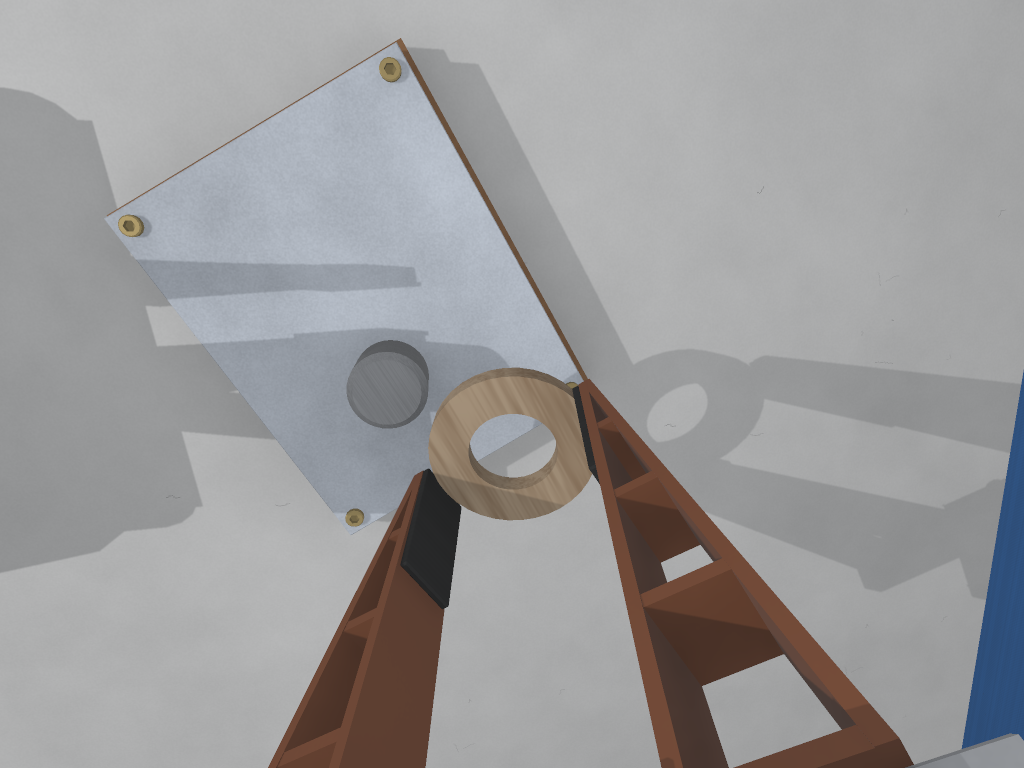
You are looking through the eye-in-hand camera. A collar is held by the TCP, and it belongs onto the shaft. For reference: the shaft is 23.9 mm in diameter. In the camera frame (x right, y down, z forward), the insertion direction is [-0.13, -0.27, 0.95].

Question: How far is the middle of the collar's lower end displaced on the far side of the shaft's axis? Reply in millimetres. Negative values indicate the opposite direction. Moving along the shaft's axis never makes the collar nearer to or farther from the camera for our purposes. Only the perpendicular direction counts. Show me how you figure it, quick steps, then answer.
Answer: Leading end at [513, 441], shaft at [387, 392]
Gap along the axis ≈ 6.2 mm
Pushed straight on, it lands at [510, 434]
Its miss has a component of 51.4 px to the far side
Scale that way ≈ 3.13 px/mm
Offset = 51.4 / 3.13 = 16.4 mm
Final answer: 16.4
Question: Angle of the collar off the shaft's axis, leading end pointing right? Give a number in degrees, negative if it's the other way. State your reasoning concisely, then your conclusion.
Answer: Leading end at [513, 441]
10 mm back along its center line: [513, 460]
If it were straight, that would be at [517, 455]
The difference has a component of 4.9 px left
At about 3.51 px/mm, that's 4.9 / 3.51 = 1.4 mm
Its rear end leans asin(1.4 / 10) = 8° that way, so its leading end points right
Final answer: 8
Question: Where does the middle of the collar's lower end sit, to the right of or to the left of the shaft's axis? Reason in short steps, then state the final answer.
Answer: Leading end at [513, 441], shaft at [387, 392]
Gap along the axis ≈ 6.2 mm
Pushed straight on, it lands at [510, 434]
Its miss has a component of 119.6 px right
Scale that way ≈ 3.33 px/mm
Offset = 119.6 / 3.33 = 35.9 mm
Final answer: Right
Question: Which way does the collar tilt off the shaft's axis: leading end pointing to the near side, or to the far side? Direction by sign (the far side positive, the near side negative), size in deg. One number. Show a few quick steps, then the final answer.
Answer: If it were straight, the collar would be seen about 23° from end-on
It's seen about 32° from end-on
Its rear end leans 32 - 23 = 9° to the far side, so its leading end points to the near side
Final answer: -9
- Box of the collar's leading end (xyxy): [431, 367, 595, 507]
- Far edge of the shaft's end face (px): [390, 424]
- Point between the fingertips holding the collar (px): [514, 450]
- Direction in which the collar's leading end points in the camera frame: [0.00, -0.43, 0.90]
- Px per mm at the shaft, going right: 3.5
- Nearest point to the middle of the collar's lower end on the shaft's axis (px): [385, 399]
